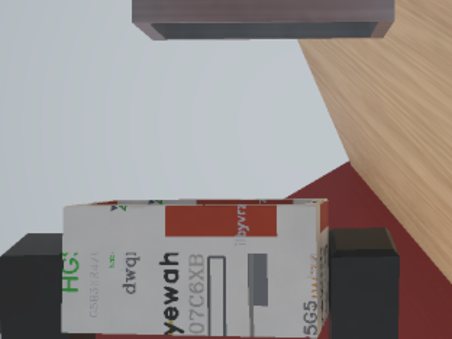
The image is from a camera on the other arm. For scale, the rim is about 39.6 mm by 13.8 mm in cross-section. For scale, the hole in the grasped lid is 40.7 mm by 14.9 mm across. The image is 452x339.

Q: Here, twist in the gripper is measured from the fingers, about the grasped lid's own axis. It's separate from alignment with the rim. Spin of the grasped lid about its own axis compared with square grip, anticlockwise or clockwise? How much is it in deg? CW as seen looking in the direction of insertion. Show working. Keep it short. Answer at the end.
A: Across its leading end, its midline runs from (89, 202) to (322, 201)
Square in the fingers, that would run from (81, 204) to (323, 200)
So it's rolled about 9° anticlockwise
=> Anticlockwise, 9°

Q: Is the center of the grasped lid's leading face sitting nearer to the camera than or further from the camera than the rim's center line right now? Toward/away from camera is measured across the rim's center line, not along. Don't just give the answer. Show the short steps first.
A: Leading end at (202, 202), rim at (266, 30)
Gap along the axis ≈ 28.4 mm
Pushed straight on, it lands at (202, 52)
Its miss has a component of 22.0 px further from the camera
Scale that way ≈ 1.08 px/mm
Offset = 22.0 / 1.08 = 20.4 mm
=> Further

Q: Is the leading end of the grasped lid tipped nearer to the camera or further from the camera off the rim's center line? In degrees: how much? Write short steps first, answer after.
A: If it were straight, the grasped lid would be seen about 93° from end-on
It's seen about 93° from end-on
Its back end leans 93 - 93 = 0°
=> 0°

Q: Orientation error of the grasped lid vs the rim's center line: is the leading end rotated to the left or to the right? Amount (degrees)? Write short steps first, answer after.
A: Leading end at (202, 202)
20 mm back along its center line: (203, 310)
If it were straight, that would be at (203, 310)
The difference has a component of 0.0 px to the left
At about 5.46 px/mm, that's 0.0 / 5.46 = 0.0 mm
Its back end leans asin(0.0 / 20) = 0° that way
=> 0°

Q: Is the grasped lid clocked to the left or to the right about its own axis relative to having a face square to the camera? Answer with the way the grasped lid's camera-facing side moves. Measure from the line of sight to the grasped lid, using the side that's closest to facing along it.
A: Left

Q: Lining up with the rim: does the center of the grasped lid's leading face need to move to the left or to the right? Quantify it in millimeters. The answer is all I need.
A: Right, 11.1 mm

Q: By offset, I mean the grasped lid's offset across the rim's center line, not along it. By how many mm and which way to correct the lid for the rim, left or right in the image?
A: 11.1 mm right

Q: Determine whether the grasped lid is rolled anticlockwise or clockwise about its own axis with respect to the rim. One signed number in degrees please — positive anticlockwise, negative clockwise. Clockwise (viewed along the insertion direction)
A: 9

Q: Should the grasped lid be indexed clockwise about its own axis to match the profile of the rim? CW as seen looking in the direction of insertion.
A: Yes

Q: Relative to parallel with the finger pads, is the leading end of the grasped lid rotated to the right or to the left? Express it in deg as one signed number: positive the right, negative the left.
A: 0
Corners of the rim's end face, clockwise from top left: (131, 22), (394, 20), (382, 38), (152, 40)
